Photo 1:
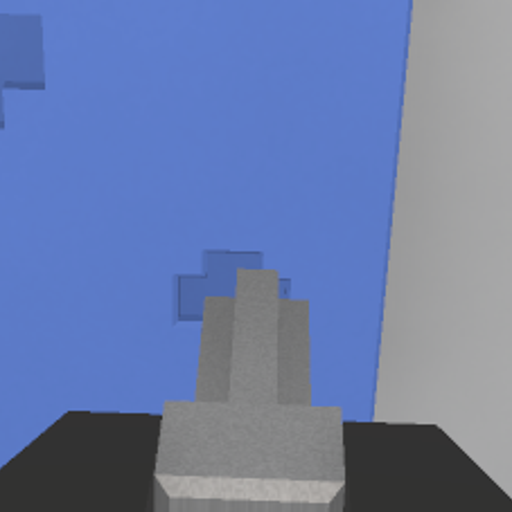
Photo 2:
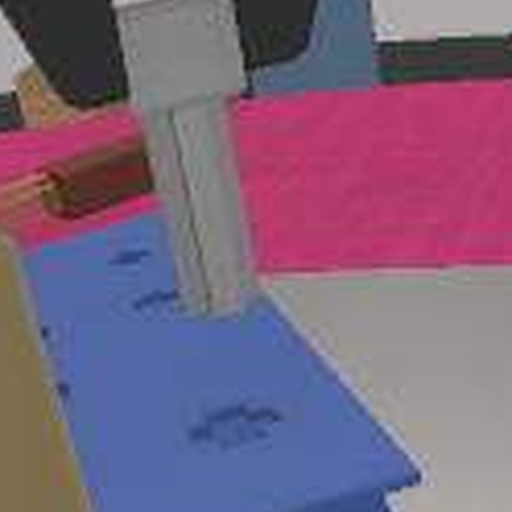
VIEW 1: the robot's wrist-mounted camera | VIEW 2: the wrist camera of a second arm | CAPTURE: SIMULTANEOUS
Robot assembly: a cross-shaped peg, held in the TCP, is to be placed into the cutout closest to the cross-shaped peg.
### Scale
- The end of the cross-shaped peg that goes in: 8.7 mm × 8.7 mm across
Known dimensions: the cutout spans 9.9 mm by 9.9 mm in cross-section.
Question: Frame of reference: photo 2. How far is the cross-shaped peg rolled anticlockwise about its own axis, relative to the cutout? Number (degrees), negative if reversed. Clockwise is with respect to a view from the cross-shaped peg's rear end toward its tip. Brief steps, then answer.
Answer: Across its tip, its midline runs from x=185, y=316 to x=258, y=296
Matched to the cutout, that would run from x=185, y=316 to x=258, y=296
So it's rolled about 0°
So: 0
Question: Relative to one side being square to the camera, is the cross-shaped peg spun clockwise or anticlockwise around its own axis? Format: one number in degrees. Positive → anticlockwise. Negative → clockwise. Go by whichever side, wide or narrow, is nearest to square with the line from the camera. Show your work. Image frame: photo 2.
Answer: Across its tip, its midline runs from x=185, y=316 to x=258, y=296
Square to the camera, that would run from x=184, y=314 to x=259, y=298
So it's rolled about 10° anticlockwise
So: 10
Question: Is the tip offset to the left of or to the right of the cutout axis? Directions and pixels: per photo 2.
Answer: Right
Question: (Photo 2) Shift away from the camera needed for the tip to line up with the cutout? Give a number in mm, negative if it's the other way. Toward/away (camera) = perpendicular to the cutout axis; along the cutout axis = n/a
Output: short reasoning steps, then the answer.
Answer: Photo 2: tip at x=221, y=306, cutout at x=234, y=423
Photo 1: tip at x=256, y=314, cutout at x=231, y=303
Let g be the gap along the axis, d the offset away from photo 2's camera, and s the offset to the right in photo 2
s ≈ 1.4 mm
In photo 2 it looks 13.5 mm out along the axis: 0.89 g + 0.45 d = 13.5
In photo 1 it looks 0.8 mm out along the axis: 0.48 g - 0.87 d + 0.11 s = 0.8
Solving: g = 12.2 mm, d = 6.0 mm
So: -6.0
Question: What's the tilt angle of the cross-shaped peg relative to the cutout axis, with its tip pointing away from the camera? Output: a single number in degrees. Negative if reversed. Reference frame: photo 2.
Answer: -2
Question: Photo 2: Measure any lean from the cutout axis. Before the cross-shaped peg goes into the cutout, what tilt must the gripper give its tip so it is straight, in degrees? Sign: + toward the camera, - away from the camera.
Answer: -2°
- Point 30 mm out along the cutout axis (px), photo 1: x=218, y=490
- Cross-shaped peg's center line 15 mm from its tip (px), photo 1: x=252, y=403
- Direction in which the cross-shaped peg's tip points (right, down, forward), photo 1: [0.03, -0.56, 0.83]
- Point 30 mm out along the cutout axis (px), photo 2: x=181, y=175
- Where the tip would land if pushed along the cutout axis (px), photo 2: x=241, y=399
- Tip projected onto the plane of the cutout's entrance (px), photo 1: x=258, y=249
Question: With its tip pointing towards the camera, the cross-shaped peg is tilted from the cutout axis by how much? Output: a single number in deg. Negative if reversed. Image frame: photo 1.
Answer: -2
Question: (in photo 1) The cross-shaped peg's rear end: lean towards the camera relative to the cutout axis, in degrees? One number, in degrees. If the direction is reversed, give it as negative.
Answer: 2
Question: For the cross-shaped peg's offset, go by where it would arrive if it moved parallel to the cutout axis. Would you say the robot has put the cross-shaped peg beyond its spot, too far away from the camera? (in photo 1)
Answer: No
